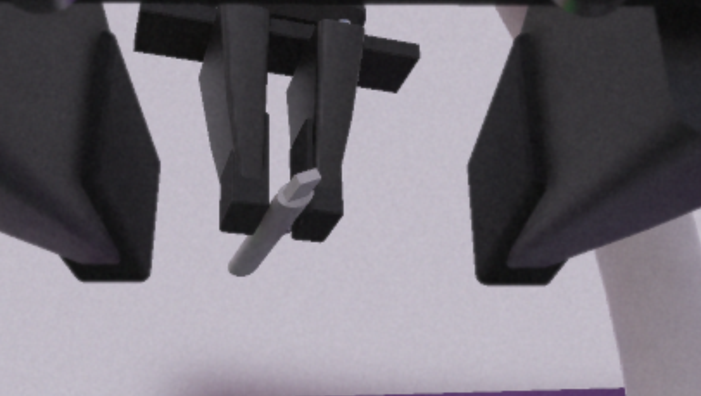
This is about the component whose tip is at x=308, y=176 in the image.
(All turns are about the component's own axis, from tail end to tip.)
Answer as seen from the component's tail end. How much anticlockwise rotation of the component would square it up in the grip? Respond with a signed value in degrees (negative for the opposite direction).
27
